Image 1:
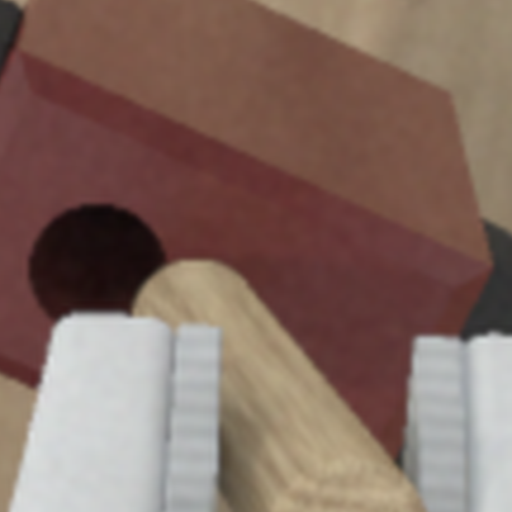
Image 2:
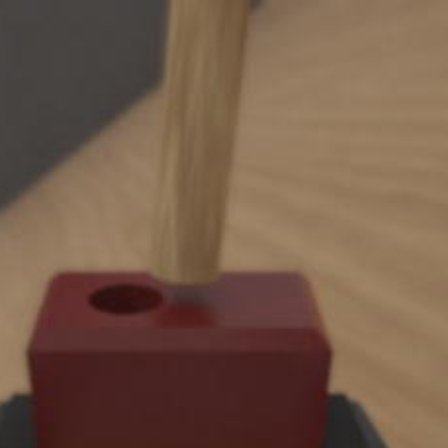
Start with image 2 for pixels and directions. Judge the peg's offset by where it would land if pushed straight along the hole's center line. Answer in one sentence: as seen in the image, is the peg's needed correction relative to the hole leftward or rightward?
Its needed correction is leftward.

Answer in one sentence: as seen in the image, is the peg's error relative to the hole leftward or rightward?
Its error is rightward.

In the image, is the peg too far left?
No

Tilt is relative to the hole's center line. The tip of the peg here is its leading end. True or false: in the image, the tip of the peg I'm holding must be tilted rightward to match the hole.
True

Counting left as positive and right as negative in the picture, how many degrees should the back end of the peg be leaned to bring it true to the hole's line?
6°

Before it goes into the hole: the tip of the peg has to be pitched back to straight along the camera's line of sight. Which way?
Away from the lens

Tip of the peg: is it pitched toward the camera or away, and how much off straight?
Toward, 9°

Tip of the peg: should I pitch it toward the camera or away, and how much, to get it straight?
Away, 9°
